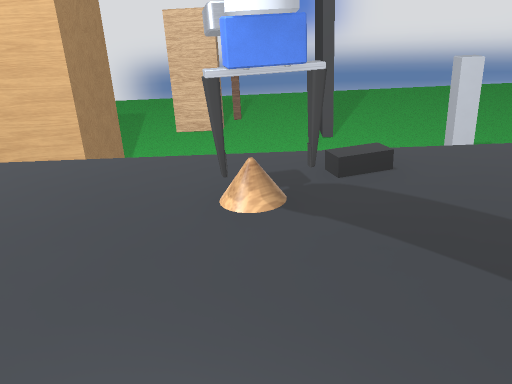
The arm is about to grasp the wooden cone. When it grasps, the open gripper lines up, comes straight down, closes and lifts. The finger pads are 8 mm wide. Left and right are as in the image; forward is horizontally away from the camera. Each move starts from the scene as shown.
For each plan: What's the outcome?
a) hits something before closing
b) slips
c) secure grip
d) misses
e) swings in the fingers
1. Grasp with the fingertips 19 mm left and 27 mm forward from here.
d
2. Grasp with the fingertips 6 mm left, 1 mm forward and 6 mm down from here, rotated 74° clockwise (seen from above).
b
